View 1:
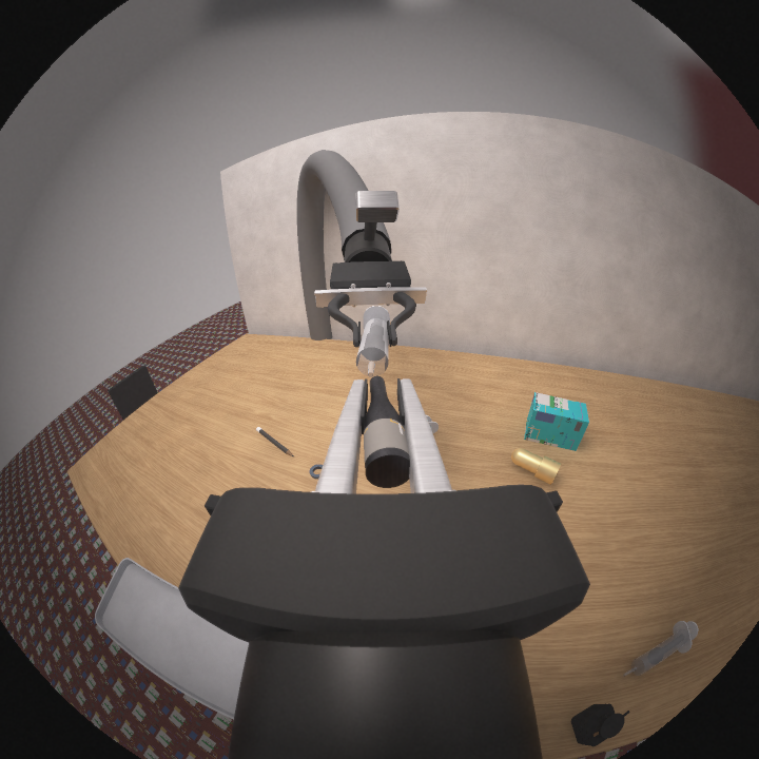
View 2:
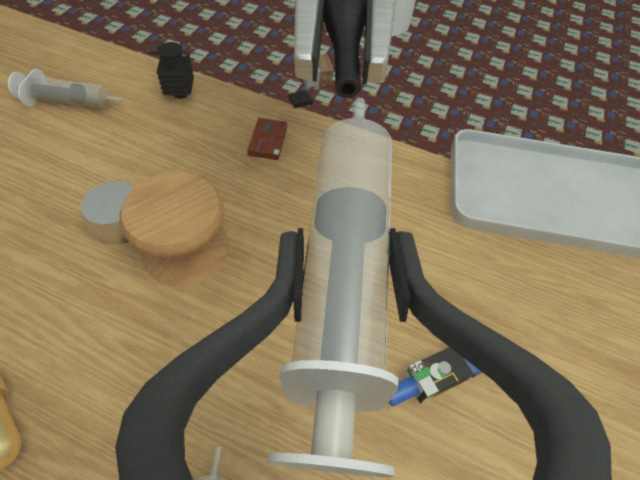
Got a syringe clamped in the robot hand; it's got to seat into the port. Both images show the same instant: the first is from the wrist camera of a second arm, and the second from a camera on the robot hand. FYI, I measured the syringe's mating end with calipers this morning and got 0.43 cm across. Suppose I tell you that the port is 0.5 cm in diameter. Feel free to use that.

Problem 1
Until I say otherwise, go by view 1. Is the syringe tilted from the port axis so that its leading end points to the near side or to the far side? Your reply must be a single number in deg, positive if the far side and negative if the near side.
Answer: 0

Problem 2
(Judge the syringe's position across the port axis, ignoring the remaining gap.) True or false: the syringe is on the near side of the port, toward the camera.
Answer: True

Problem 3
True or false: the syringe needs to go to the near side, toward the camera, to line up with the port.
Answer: False
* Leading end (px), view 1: [370, 375]
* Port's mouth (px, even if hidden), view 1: [377, 382]
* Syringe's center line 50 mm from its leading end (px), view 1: [374, 346]
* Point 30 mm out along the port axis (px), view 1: [374, 362]
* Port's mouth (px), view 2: [348, 89]
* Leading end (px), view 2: [359, 101]
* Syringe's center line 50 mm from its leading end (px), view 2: [349, 229]
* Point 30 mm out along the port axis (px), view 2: [351, 156]
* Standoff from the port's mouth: 7.6 mm
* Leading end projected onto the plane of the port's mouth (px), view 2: [358, 85]
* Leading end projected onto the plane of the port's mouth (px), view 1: [371, 380]
